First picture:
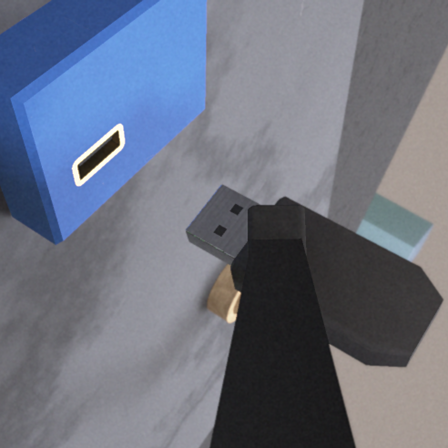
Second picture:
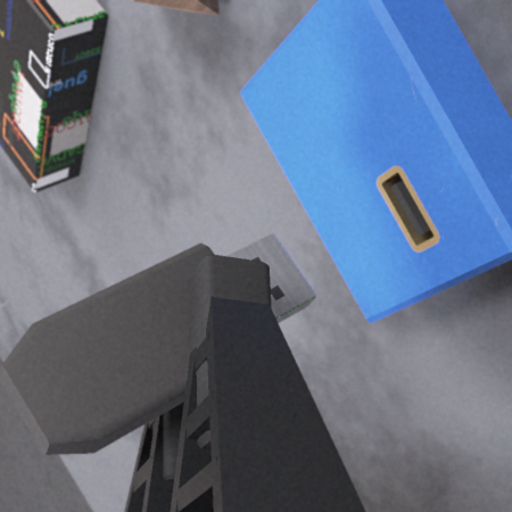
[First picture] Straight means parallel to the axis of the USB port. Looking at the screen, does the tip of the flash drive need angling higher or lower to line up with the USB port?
Higher
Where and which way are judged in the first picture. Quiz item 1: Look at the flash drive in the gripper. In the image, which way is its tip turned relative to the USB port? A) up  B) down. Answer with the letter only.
B
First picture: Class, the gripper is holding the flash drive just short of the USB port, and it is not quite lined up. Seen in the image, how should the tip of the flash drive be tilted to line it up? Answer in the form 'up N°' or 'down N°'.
up 2°
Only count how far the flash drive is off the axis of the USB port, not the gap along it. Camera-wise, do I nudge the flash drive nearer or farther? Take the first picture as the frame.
farther
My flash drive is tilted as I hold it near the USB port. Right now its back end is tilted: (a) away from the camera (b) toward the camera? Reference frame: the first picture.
b
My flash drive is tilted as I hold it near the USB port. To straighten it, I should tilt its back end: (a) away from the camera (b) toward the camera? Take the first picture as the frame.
a
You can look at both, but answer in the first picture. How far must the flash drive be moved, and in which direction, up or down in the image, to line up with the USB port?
0.8 mm down
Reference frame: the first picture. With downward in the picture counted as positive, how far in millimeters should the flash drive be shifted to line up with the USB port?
+0.8 mm
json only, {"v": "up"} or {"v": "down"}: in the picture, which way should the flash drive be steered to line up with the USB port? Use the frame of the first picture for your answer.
{"v": "down"}
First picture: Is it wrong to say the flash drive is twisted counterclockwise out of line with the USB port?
No
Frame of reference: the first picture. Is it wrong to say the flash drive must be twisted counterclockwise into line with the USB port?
Yes
